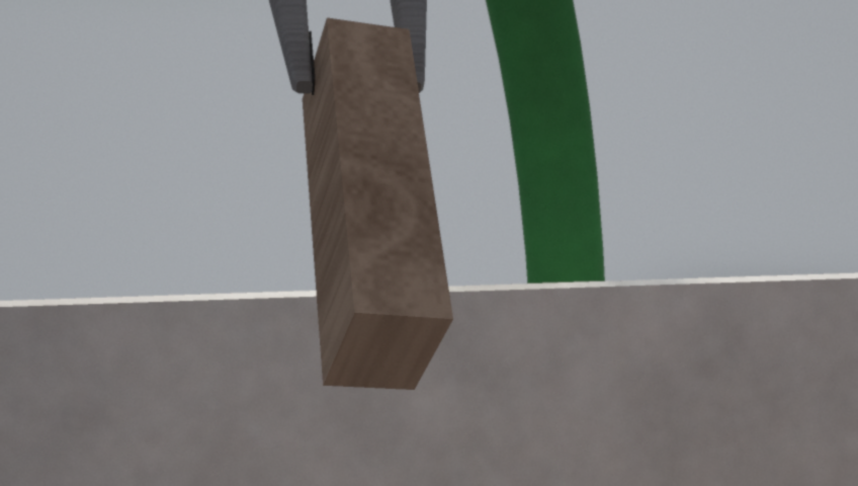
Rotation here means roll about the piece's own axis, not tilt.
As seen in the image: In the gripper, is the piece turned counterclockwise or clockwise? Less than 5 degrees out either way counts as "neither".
clockwise
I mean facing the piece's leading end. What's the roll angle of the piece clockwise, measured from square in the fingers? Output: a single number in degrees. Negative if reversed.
9
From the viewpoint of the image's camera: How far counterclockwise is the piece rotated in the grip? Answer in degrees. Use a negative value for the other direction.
-9
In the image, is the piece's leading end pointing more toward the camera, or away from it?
toward
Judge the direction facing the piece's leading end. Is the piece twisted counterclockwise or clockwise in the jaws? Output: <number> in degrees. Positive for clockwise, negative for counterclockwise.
9
